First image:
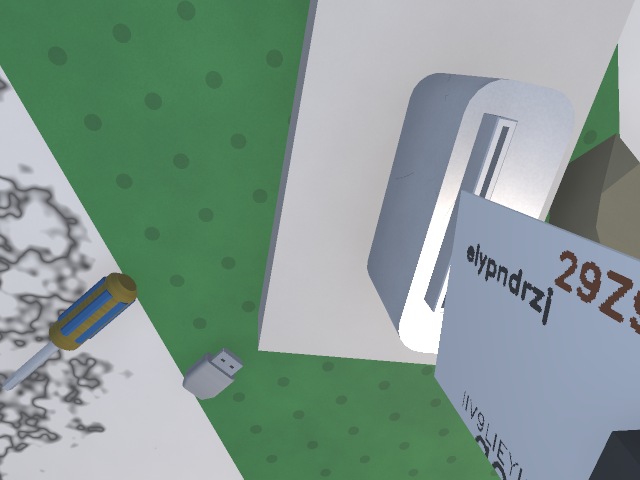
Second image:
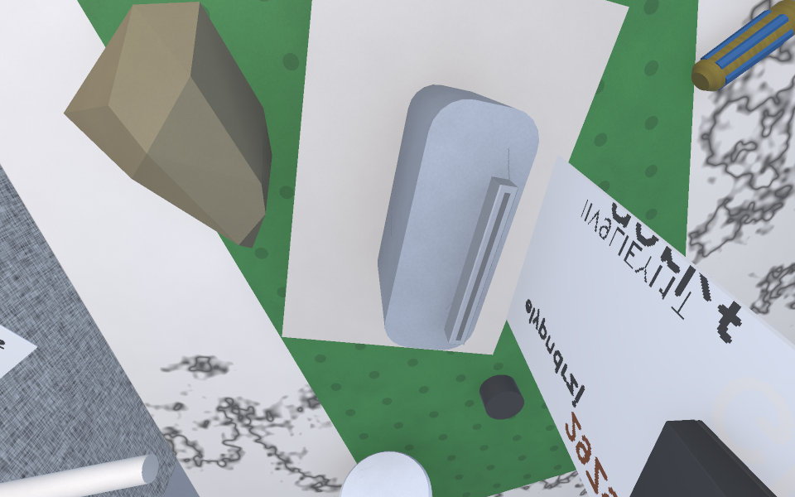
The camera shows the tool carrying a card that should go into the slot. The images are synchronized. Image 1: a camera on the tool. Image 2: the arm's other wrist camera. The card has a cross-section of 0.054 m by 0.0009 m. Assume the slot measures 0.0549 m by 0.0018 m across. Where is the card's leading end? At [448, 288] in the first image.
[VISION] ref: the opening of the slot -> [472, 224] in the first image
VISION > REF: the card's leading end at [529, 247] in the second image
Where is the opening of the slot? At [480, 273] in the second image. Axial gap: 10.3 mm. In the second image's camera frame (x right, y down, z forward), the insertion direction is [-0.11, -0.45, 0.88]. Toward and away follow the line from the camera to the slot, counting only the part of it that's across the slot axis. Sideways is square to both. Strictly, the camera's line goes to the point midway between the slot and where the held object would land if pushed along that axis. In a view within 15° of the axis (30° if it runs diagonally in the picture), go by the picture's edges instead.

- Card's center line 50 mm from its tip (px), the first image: [575, 411]
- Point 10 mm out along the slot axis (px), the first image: [489, 238]
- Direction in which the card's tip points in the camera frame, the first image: [-0.13, -0.29, 0.95]
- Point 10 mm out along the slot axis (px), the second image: [490, 290]
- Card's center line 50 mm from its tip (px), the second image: [634, 401]
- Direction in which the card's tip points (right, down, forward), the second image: [-0.10, -0.55, 0.83]
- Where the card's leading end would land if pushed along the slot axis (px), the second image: [516, 232]
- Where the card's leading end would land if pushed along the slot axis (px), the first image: [434, 271]

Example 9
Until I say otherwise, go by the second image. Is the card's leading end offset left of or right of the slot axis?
Right

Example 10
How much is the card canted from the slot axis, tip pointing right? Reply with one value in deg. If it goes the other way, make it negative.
4

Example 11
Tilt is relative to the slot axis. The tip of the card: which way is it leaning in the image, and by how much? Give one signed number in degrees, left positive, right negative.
-4°

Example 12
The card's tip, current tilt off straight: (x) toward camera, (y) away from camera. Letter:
x

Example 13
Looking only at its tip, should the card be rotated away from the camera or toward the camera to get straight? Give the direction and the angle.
Away from the camera, 5°

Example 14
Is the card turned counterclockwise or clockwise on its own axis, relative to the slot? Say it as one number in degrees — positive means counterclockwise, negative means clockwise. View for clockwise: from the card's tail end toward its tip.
7

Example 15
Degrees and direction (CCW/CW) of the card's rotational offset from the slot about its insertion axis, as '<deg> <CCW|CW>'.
7 CCW

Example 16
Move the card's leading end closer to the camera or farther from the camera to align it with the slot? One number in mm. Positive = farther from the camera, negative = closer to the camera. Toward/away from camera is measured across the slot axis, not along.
5.6

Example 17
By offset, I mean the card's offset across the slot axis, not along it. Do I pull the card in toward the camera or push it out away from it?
Push it out away from the camera, 5.6 mm.
